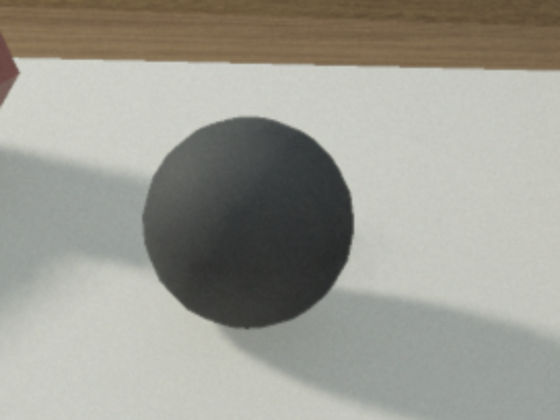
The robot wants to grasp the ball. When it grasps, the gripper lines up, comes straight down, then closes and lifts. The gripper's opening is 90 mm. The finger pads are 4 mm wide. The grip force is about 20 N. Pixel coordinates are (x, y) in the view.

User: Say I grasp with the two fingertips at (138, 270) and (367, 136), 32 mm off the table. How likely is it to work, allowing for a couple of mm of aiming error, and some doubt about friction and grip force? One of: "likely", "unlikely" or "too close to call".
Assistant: too close to call
